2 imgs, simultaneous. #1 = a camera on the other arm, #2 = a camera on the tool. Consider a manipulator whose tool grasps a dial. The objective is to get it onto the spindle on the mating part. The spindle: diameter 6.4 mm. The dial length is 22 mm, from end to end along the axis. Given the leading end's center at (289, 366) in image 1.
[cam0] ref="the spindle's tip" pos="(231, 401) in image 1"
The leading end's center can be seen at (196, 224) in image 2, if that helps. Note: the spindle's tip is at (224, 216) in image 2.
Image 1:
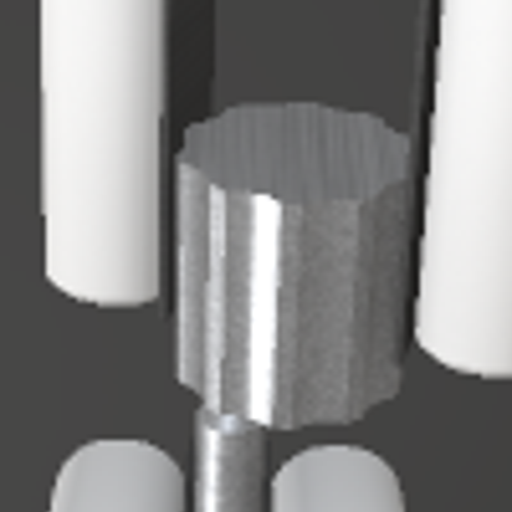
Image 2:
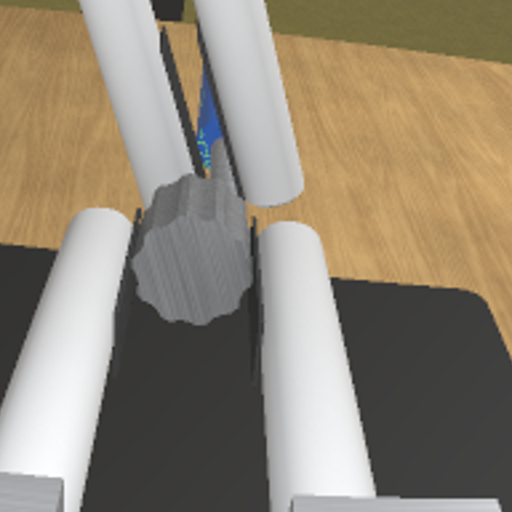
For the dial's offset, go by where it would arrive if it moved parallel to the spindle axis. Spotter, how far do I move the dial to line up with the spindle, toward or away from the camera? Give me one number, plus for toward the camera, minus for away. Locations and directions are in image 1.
-1.4 mm

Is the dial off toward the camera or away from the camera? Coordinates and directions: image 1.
toward the camera
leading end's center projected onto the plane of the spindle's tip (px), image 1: (287, 411)
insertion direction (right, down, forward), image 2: [0.00, -0.37, 0.93]
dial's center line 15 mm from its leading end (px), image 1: (296, 218)

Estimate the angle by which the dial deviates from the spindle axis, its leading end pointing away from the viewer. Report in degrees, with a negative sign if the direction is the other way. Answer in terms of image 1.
+1
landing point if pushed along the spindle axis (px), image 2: (196, 214)
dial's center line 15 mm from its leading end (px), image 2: (193, 256)
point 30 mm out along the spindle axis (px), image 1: (240, 100)

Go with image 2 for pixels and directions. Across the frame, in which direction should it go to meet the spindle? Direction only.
right
